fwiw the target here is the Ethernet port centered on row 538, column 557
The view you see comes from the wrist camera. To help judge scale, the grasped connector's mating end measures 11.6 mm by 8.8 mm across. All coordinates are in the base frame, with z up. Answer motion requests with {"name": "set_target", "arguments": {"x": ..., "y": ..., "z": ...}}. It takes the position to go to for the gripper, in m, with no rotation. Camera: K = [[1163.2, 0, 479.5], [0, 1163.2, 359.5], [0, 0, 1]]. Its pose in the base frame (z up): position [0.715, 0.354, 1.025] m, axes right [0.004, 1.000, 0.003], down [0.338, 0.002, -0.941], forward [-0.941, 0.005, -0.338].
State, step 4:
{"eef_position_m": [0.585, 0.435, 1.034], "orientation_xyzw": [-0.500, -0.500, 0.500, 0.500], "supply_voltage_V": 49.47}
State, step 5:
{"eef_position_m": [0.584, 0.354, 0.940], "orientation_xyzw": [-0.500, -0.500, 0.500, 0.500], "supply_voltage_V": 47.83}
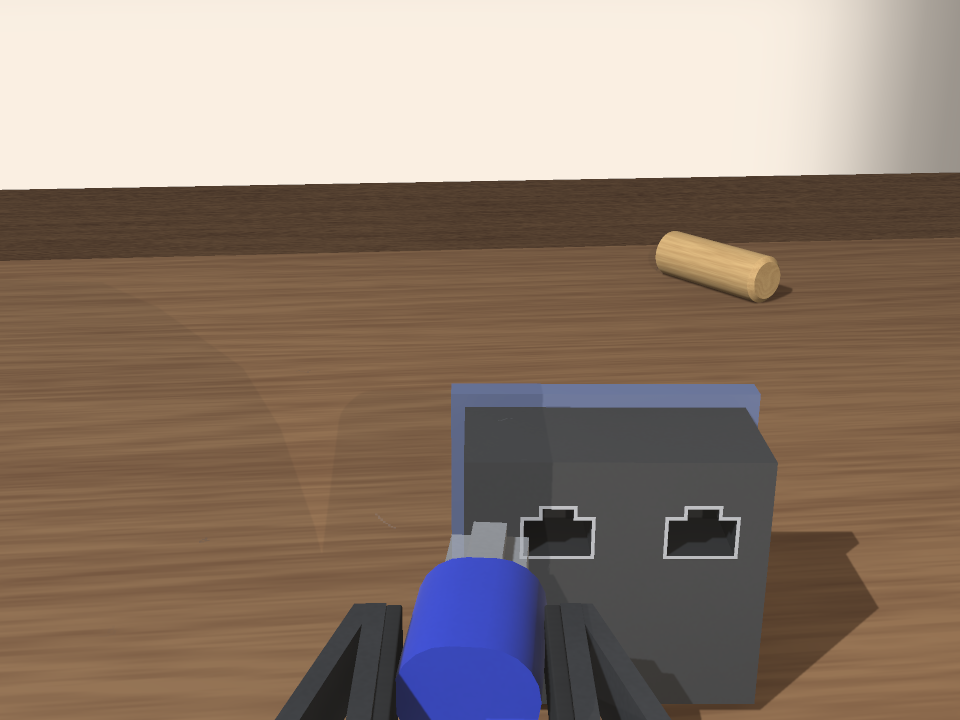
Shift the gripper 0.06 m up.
{"name": "set_target", "arguments": {"x": 0.584, "y": 0.354, "z": 1.000}}
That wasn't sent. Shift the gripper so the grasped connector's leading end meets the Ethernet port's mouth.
{"name": "set_target", "arguments": {"x": 0.553, "y": 0.367, "z": 0.926}}
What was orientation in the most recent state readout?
[-0.500, -0.500, 0.500, 0.500]
